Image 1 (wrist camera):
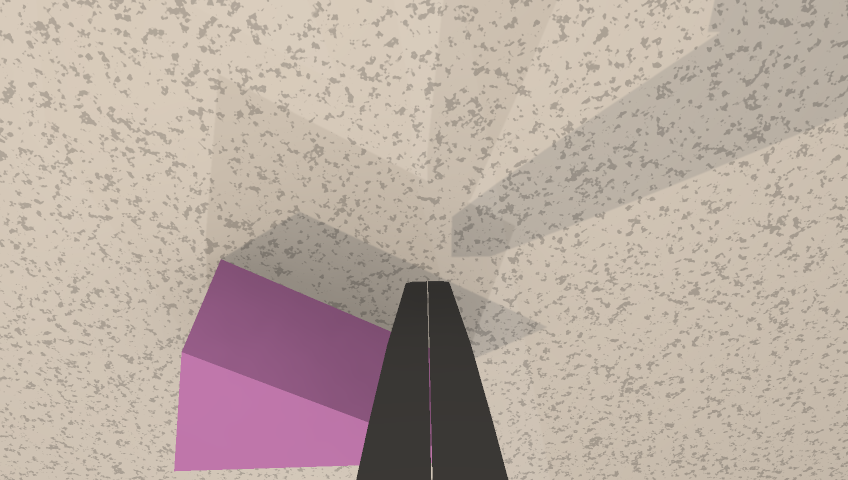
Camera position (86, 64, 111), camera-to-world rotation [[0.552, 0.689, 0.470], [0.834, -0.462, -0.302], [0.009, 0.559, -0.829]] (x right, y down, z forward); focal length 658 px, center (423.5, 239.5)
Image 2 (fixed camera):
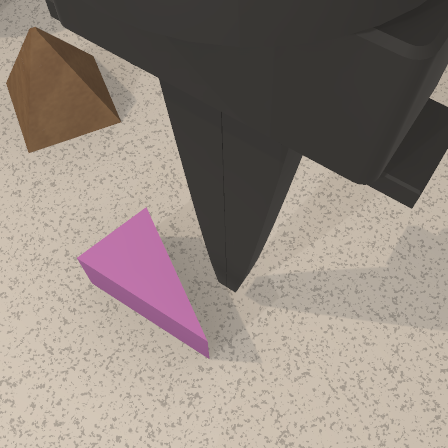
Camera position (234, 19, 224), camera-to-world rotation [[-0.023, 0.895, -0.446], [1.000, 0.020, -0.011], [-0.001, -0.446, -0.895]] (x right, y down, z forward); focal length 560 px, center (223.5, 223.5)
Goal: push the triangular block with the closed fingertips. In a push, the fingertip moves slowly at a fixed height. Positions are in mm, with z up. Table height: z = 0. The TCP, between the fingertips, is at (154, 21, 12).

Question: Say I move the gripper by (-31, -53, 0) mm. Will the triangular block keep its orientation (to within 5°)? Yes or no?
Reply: No
